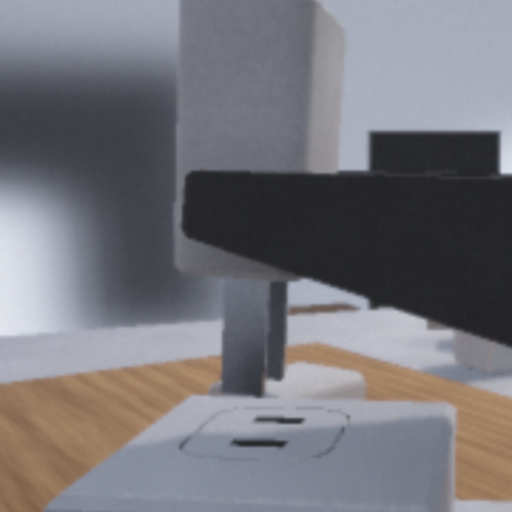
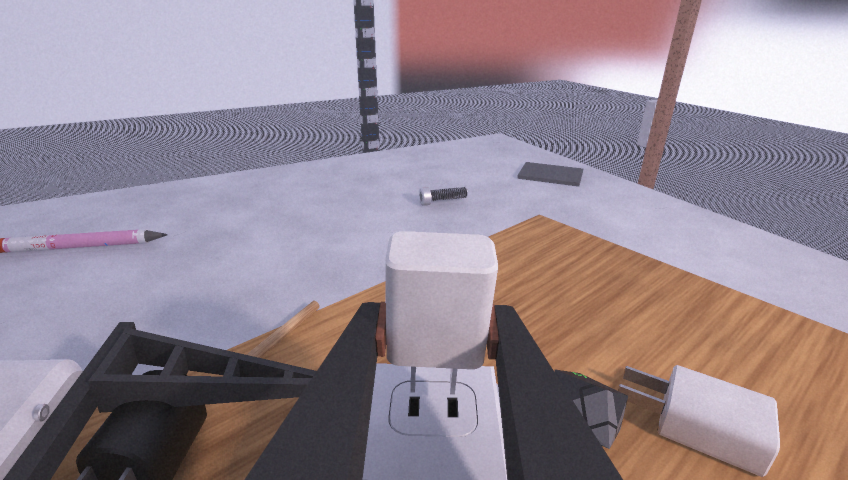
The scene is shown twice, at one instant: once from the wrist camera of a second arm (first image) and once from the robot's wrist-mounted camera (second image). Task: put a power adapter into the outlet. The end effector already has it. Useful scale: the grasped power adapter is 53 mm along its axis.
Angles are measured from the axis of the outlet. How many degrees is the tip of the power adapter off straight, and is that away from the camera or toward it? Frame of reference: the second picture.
4°, away from the camera

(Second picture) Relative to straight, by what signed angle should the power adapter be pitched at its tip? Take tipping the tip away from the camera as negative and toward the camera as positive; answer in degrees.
+4°

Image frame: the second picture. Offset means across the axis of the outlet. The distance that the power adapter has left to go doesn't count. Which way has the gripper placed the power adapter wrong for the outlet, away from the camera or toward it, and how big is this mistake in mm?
Away from the camera, 2.0 mm.

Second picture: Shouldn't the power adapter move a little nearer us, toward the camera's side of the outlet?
Yes

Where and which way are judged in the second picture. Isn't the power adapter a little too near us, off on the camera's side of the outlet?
No

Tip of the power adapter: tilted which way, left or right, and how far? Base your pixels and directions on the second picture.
2° to the left
